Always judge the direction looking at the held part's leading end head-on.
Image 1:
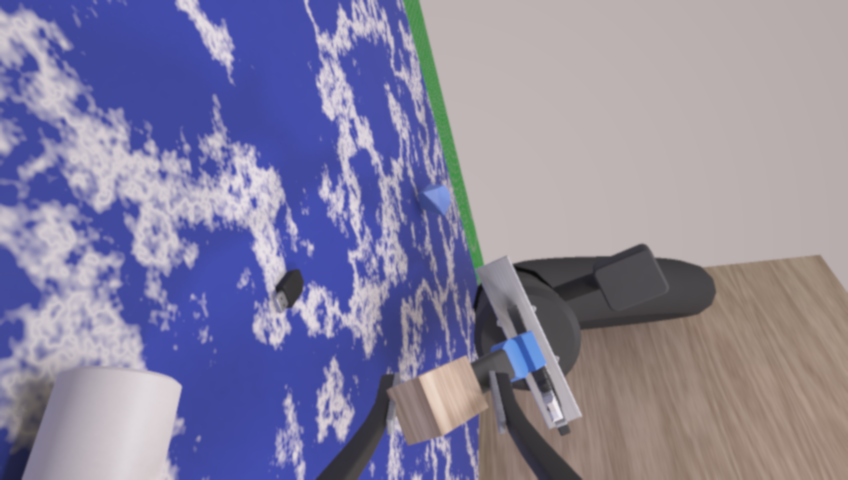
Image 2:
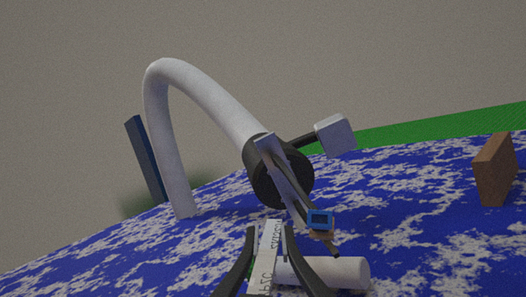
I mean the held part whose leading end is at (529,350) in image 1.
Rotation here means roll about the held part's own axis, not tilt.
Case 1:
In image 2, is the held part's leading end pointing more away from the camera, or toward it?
Toward
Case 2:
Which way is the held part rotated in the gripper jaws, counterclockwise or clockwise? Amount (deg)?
28° clockwise
